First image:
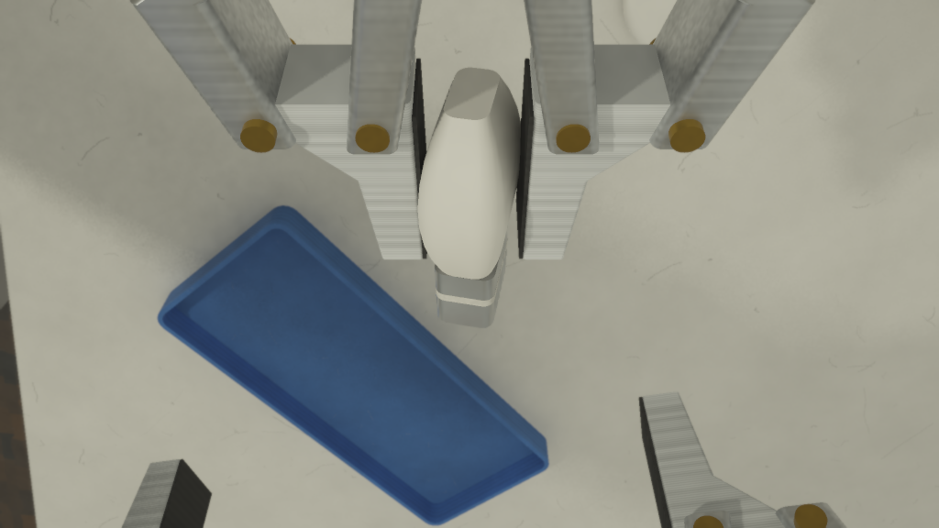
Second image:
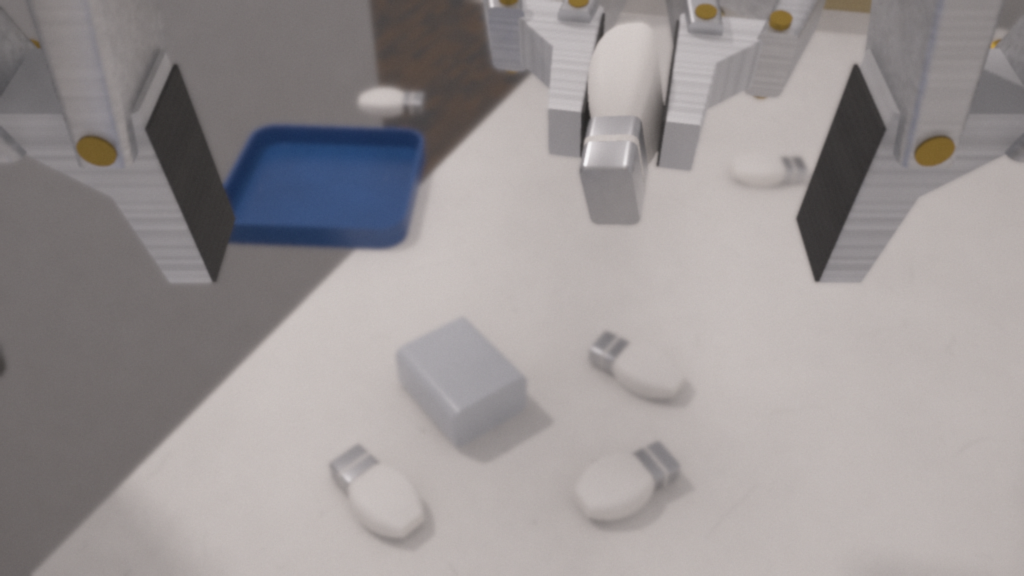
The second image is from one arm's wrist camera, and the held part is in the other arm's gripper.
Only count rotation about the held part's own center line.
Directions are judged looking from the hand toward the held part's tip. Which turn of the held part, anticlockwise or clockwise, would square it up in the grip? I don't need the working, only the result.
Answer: anticlockwise

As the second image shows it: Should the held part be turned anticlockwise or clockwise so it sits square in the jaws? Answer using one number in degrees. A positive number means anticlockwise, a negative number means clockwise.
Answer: -11.2

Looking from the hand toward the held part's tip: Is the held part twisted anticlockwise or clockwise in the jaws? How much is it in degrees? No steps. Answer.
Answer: clockwise, 11.2°
